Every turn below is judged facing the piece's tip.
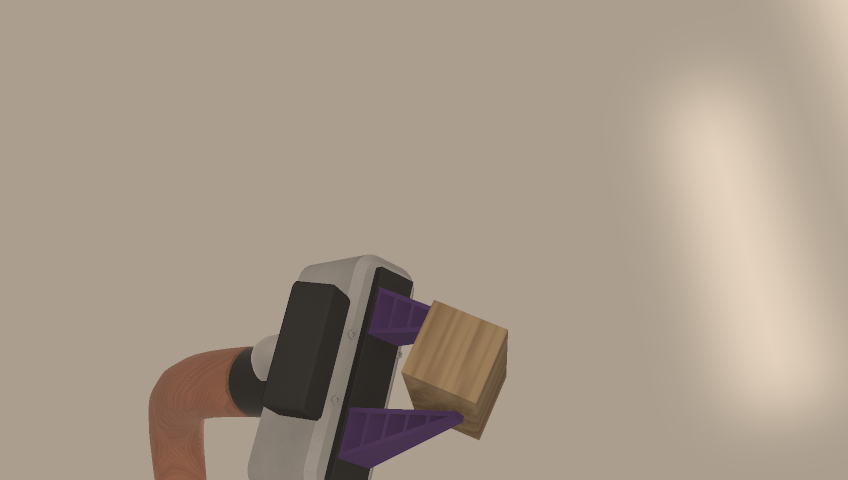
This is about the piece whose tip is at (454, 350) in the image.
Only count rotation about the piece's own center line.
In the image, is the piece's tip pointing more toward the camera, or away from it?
Toward
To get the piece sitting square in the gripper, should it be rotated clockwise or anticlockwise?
Anticlockwise
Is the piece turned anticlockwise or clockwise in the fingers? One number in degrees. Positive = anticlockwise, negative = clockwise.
-12
